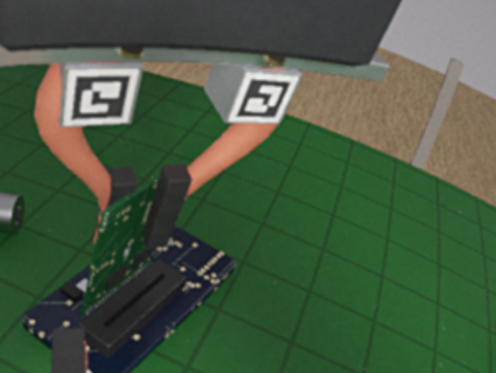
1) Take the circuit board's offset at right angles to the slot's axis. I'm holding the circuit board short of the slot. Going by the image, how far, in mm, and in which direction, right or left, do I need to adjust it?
8.1 mm, right
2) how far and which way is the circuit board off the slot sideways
8.1 mm left
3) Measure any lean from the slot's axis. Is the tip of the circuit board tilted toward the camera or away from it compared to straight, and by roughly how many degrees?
Away from the camera, 10°
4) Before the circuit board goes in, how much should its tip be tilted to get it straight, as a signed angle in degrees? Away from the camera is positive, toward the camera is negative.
-10°
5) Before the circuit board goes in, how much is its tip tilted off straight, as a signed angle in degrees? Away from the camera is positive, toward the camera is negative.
+10°
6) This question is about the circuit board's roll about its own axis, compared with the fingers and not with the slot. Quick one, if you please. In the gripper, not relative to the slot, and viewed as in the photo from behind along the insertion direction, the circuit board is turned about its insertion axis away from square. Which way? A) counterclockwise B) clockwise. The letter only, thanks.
A
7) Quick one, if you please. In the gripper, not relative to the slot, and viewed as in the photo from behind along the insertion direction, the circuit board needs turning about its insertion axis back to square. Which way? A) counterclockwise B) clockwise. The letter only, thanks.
B
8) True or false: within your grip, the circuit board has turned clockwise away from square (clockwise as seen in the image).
False
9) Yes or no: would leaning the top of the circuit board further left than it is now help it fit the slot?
yes
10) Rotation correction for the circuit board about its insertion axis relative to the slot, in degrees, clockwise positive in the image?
-3
